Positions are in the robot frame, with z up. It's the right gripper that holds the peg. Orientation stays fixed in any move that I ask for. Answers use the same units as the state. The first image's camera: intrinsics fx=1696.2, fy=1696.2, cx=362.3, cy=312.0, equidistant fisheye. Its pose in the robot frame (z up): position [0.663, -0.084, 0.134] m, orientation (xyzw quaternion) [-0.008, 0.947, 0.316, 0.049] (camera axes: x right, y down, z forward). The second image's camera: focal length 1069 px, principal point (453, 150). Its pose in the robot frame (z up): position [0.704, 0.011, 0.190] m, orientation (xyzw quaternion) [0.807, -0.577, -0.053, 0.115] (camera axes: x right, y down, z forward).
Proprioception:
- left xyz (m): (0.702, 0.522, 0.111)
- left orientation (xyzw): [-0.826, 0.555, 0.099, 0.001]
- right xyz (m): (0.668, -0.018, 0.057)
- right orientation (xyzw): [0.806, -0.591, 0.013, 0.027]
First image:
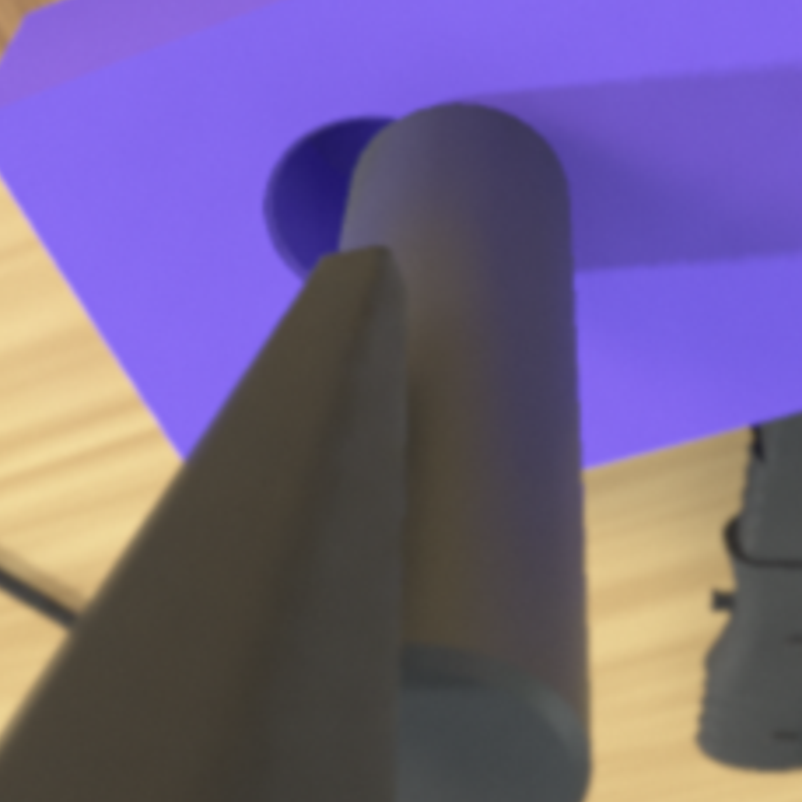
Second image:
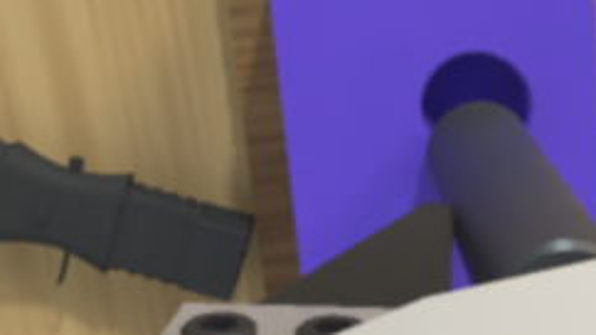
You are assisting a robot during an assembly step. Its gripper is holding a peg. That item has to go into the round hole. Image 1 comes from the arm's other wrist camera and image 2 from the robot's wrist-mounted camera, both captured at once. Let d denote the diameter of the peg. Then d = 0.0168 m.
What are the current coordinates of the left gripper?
(0.702, 0.522, 0.111)

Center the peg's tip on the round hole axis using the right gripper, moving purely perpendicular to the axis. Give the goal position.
(0.674, -0.015, 0.057)
